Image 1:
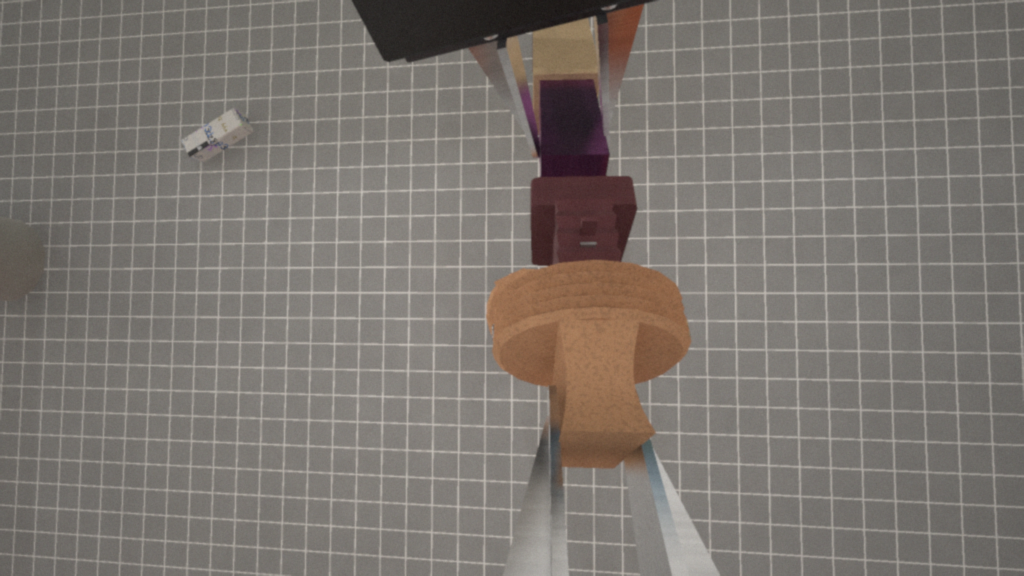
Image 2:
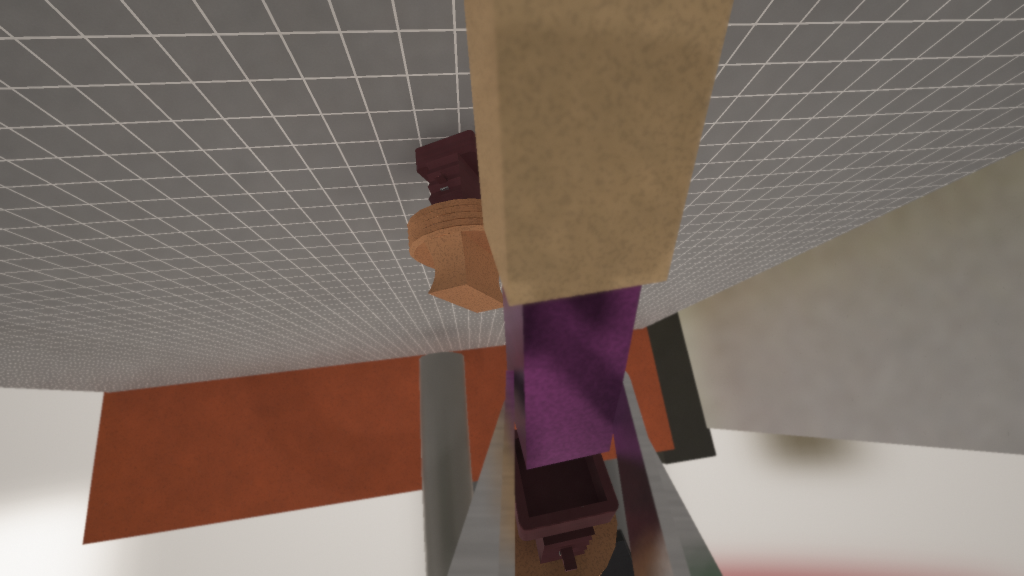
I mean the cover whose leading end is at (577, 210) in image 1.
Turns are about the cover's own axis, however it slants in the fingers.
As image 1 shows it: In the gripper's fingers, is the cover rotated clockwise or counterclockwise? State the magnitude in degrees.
0 deg
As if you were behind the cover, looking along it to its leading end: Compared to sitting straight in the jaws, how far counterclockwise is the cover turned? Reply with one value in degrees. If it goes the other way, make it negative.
0
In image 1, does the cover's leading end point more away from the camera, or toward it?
Away
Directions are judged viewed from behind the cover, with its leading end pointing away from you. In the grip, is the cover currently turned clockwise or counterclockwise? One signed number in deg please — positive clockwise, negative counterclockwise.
0
